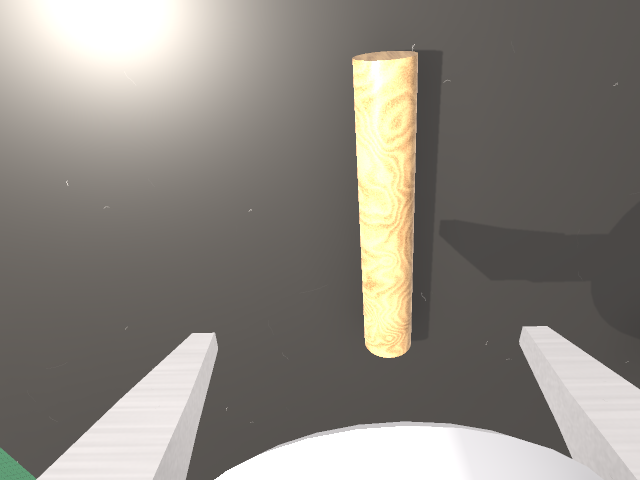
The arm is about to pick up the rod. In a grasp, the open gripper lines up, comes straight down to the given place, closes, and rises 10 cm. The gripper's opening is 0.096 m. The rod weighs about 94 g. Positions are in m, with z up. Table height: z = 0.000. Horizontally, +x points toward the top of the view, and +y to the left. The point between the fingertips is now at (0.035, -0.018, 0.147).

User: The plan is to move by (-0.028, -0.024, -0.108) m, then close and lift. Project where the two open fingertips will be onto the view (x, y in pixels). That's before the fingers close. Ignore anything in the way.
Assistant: (306, 244) and (477, 240)

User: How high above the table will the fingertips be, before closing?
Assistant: 0.039 m

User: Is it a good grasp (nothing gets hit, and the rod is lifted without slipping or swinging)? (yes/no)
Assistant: no
